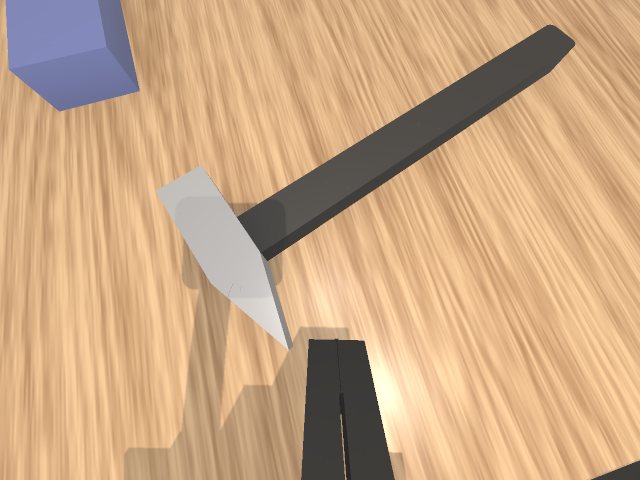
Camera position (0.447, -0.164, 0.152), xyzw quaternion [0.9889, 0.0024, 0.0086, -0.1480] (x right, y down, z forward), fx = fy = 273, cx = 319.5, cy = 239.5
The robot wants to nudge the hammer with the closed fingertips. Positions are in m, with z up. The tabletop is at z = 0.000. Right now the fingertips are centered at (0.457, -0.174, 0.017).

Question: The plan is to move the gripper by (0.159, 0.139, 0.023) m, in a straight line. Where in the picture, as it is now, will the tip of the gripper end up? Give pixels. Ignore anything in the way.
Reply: (629, 75)

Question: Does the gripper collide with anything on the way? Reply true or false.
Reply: false
